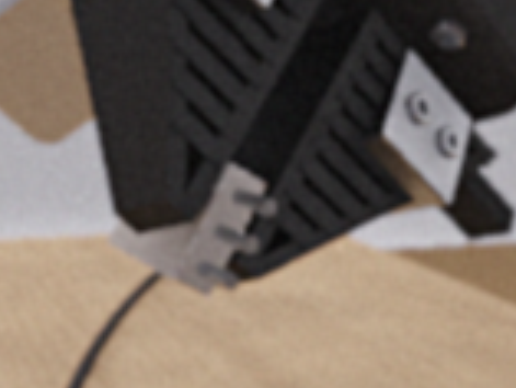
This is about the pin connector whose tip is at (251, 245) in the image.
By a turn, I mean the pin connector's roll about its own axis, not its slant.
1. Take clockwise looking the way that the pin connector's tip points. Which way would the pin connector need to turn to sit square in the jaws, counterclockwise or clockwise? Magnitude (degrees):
Counterclockwise, 12°
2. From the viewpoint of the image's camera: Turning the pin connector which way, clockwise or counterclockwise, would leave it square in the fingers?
Clockwise
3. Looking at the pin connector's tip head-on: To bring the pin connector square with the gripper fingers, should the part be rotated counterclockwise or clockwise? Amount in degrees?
Clockwise, 12°
